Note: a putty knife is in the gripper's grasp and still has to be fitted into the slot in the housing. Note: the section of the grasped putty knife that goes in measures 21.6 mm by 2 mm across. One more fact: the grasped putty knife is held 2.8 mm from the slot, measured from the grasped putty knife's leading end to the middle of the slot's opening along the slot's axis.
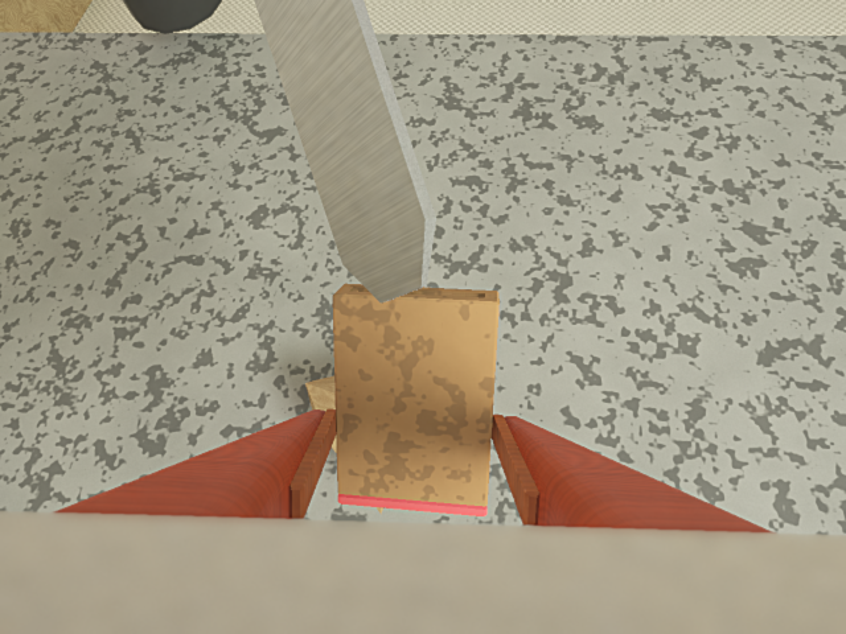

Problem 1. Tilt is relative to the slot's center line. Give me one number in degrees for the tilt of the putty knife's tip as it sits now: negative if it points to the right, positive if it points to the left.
-19°
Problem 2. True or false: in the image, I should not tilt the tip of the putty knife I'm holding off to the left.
False
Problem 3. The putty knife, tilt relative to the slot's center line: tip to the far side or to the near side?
near side
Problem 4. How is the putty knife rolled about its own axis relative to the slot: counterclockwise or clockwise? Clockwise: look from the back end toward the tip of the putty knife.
clockwise
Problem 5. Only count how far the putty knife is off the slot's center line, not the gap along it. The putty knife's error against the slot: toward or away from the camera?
Toward
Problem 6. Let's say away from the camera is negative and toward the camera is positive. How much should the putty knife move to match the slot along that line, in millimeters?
-12.4 mm
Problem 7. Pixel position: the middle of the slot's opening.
[417, 292]
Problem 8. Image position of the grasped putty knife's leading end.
[402, 295]
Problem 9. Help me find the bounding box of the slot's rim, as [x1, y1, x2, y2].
[349, 286, 485, 297]
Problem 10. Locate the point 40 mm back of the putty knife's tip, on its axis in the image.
[315, 35]
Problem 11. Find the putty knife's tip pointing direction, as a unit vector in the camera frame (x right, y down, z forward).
[0.32, 0.95, 0.00]
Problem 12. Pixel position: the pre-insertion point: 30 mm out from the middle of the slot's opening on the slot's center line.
[420, 102]
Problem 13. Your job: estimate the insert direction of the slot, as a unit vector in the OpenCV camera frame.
[-0.02, 0.95, 0.30]
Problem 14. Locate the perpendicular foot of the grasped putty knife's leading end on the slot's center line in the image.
[417, 275]
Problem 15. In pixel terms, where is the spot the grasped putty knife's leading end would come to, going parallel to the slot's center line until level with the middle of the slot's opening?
[402, 313]
